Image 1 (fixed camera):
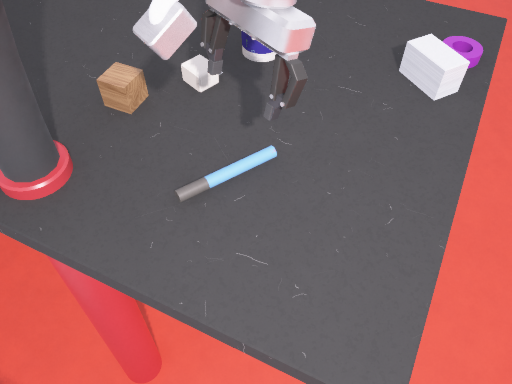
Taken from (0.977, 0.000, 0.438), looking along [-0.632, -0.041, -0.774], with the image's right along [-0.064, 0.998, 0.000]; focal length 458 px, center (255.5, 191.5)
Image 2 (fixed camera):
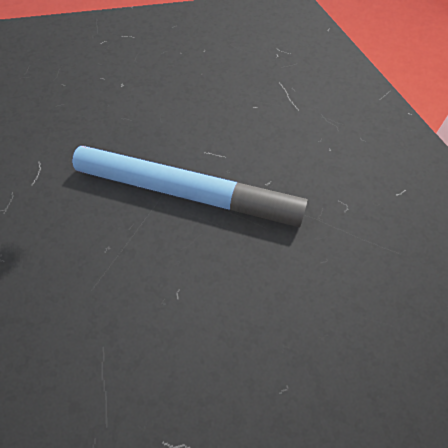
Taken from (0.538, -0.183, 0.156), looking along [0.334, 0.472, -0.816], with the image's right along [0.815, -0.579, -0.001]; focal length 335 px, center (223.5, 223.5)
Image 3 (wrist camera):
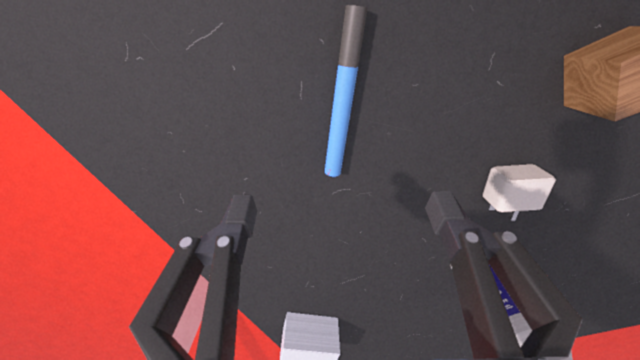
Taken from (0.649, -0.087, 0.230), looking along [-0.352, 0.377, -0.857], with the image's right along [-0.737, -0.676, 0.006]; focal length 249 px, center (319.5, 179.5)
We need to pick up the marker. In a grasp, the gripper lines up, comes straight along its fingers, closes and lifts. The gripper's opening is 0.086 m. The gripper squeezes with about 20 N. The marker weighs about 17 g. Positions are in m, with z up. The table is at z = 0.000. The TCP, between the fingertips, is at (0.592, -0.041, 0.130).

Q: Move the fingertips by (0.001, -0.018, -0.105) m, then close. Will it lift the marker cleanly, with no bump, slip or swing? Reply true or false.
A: false

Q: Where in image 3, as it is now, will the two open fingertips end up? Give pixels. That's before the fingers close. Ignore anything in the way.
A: (294, 114) and (398, 112)

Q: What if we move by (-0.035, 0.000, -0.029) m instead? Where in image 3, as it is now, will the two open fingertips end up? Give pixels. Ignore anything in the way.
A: (309, 205) and (442, 202)

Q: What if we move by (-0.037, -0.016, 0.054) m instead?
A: (338, 327) and (590, 323)

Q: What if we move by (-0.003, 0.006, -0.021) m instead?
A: (261, 190) and (408, 187)
